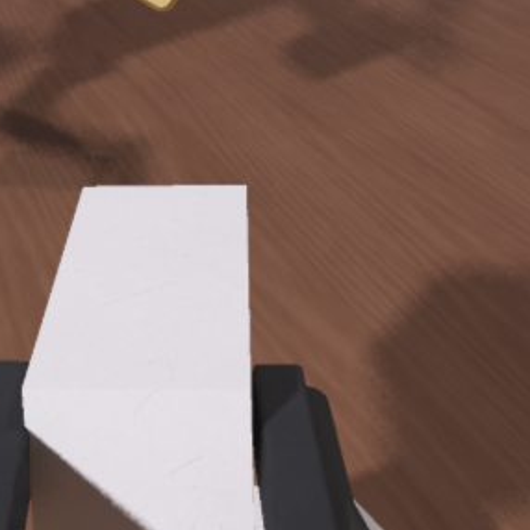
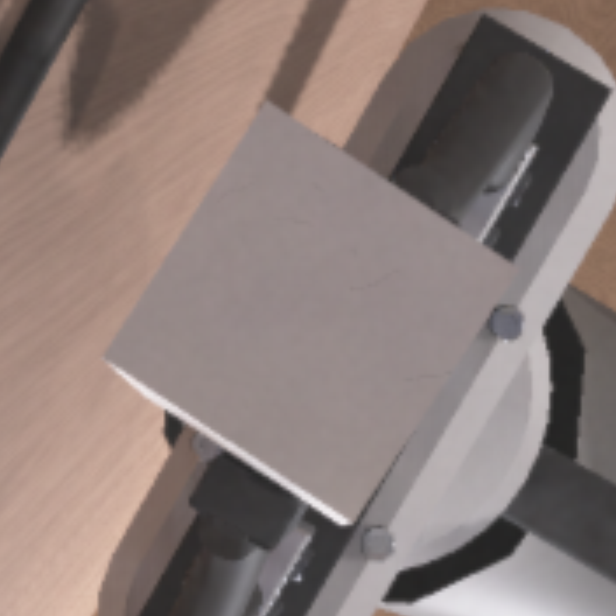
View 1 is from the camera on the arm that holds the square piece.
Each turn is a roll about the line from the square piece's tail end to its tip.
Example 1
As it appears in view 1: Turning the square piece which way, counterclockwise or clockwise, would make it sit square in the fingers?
Clockwise
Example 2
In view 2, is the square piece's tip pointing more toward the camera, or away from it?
Toward
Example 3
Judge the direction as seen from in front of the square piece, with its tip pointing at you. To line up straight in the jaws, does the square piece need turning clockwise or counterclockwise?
Counterclockwise
